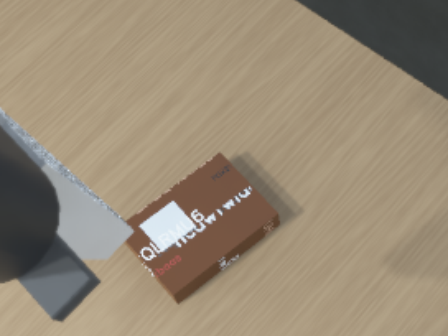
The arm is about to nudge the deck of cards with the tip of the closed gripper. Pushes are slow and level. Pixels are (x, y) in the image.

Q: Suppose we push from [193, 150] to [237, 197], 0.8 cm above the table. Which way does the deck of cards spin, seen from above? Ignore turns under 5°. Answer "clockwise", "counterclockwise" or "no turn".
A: clockwise
